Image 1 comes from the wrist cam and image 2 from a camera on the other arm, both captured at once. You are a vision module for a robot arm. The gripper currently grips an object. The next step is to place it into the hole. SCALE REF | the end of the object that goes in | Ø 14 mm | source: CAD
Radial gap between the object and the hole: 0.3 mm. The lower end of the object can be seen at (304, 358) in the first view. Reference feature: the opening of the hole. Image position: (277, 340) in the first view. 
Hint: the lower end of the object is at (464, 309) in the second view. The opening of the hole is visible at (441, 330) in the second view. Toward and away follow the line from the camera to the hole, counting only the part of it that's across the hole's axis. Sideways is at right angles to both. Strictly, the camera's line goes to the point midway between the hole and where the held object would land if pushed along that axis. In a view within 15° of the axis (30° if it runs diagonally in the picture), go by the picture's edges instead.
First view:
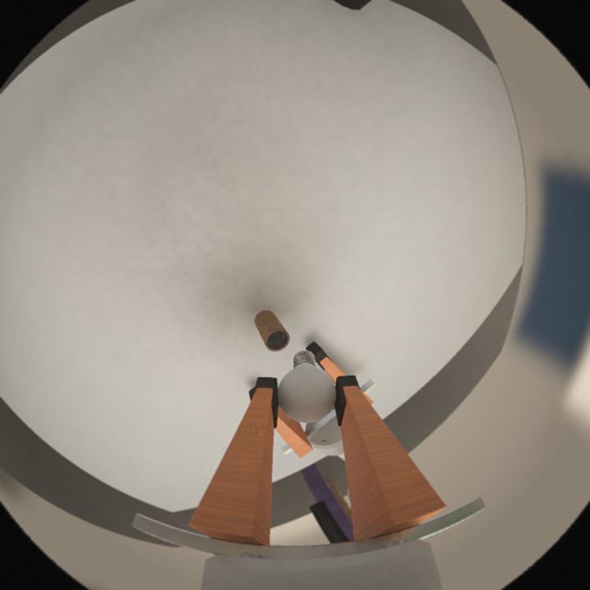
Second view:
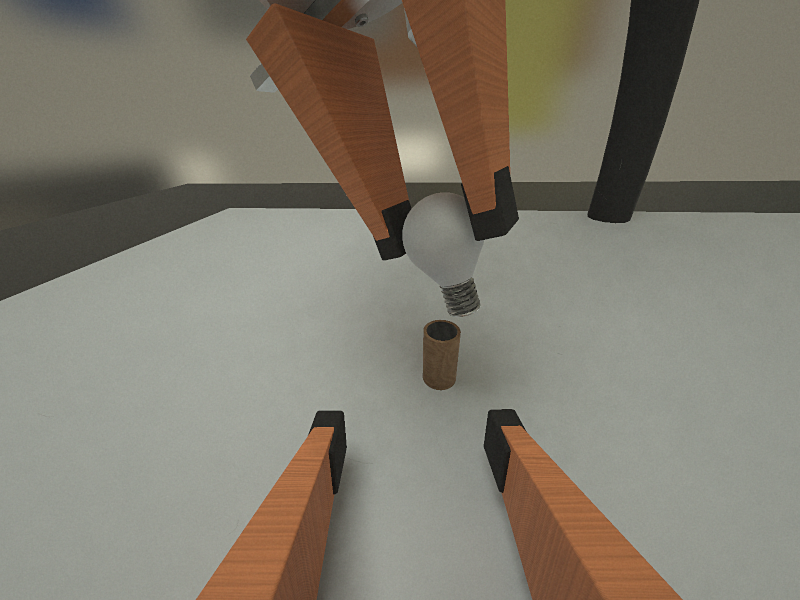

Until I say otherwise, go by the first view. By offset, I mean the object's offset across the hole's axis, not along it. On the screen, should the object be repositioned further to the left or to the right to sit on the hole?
It should be repositioned further to the left.
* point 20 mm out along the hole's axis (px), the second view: (444, 295)
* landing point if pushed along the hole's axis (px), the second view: (460, 344)
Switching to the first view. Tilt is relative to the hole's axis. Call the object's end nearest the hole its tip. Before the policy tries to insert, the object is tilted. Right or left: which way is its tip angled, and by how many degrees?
Right, 18 degrees
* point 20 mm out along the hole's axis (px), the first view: (287, 357)
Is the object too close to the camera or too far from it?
Too far
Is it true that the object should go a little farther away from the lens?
No
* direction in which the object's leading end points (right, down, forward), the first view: [-0.01, -0.34, 0.94]
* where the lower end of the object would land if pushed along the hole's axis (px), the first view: (293, 343)
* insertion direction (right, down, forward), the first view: [-0.37, -0.34, 0.86]
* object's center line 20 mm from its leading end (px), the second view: (451, 264)
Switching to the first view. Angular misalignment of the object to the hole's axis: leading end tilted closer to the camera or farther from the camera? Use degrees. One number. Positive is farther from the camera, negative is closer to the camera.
+11
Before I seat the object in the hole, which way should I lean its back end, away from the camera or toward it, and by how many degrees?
Away from the camera, by 11 degrees.
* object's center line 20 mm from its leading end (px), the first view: (305, 379)
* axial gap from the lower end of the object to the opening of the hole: 18.9 mm
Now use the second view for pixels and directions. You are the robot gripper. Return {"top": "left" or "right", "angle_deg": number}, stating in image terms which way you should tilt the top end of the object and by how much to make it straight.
{"top": "right", "angle_deg": 20}
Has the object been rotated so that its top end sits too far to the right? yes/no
no
